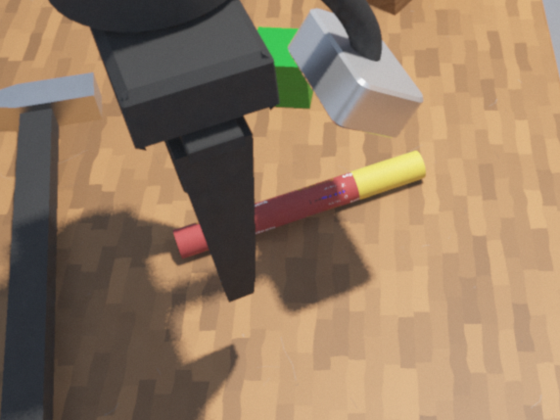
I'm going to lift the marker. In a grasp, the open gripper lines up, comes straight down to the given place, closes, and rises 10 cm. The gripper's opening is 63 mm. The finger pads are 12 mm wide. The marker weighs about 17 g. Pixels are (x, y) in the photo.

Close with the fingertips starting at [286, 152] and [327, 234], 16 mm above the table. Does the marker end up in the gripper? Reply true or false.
false
